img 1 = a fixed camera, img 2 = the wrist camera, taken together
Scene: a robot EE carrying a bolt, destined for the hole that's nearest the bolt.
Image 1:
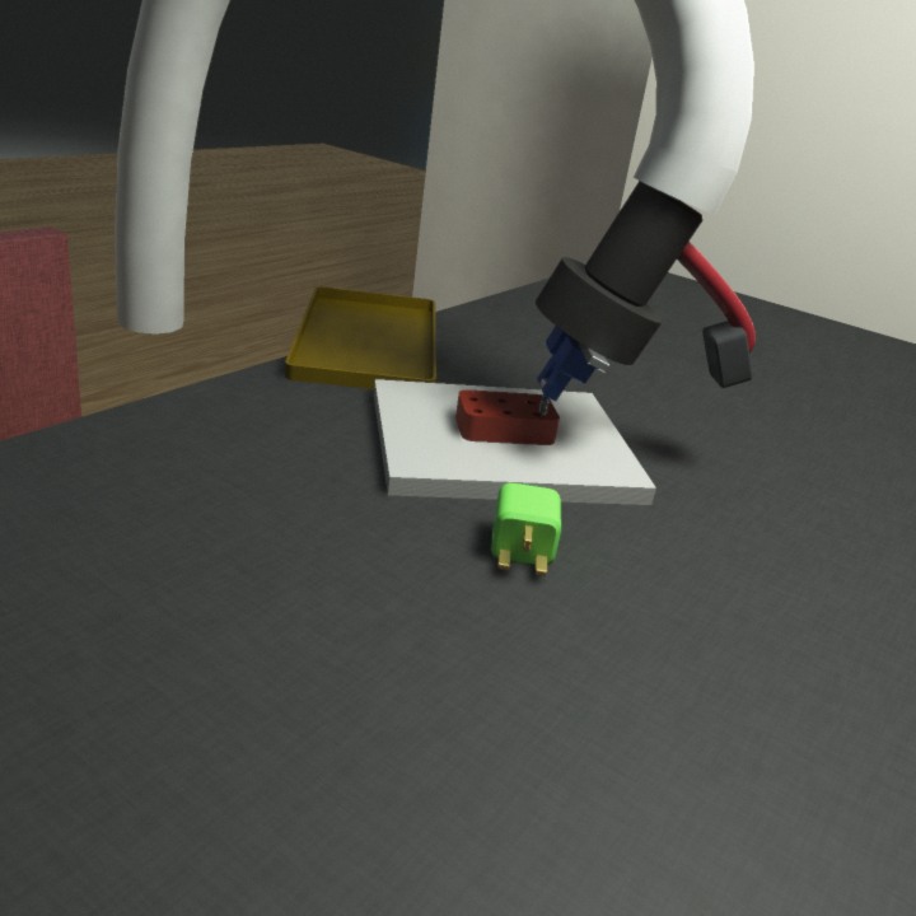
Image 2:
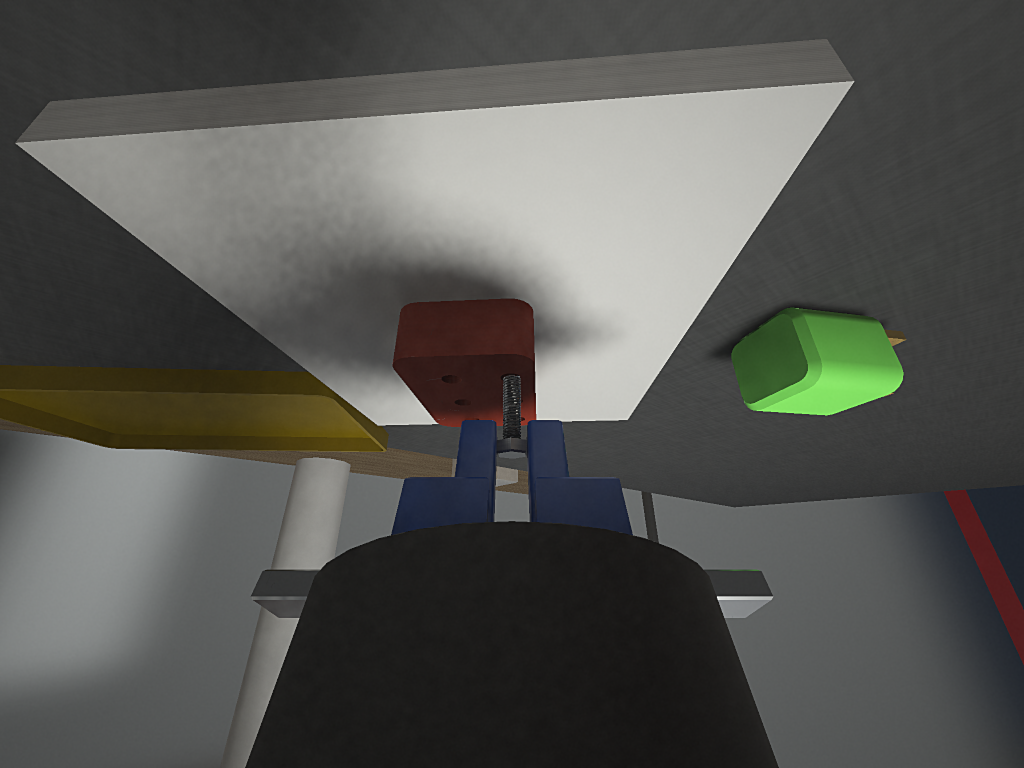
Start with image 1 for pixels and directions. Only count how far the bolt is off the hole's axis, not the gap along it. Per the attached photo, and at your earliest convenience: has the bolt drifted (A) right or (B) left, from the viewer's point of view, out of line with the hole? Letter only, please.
A
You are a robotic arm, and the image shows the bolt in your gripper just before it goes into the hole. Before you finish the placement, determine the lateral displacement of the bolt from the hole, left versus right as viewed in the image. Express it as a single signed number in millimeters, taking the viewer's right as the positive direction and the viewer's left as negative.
+4.0 mm
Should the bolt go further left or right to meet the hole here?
left
